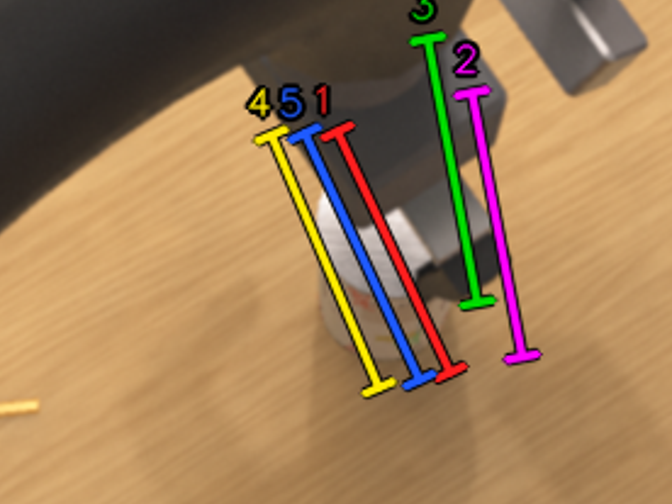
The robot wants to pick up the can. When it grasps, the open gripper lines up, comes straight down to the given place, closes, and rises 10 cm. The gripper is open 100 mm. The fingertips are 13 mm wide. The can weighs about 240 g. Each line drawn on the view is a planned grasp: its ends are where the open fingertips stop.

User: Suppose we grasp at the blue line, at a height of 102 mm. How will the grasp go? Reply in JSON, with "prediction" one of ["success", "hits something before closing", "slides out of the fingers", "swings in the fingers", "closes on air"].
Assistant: {"prediction": "success"}
